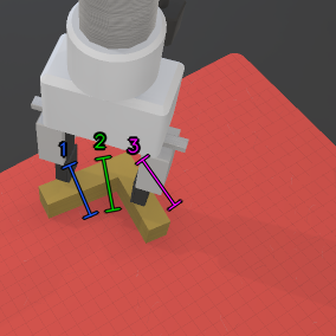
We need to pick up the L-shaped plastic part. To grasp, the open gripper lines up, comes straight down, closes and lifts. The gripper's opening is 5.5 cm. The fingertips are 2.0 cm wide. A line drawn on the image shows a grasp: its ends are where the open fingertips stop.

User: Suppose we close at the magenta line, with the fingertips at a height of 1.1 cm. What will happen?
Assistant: The fingers miss it, and close on air.
